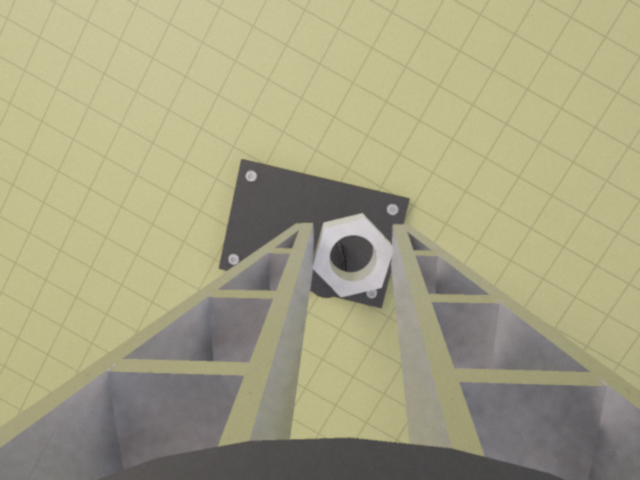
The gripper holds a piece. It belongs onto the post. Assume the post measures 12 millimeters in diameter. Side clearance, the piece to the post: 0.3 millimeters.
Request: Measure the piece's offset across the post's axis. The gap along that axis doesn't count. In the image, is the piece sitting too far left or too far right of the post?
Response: Right
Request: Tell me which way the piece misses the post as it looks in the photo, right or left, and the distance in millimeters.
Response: Right, 8 millimeters
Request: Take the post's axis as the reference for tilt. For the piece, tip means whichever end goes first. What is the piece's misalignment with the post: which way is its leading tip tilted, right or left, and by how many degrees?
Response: Left, 4.4 degrees
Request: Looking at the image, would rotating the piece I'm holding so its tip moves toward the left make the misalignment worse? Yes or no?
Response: Yes
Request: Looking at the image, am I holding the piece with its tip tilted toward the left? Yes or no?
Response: Yes
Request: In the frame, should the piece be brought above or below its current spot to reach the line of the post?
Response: Below
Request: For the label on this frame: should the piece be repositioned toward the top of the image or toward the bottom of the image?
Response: Bottom
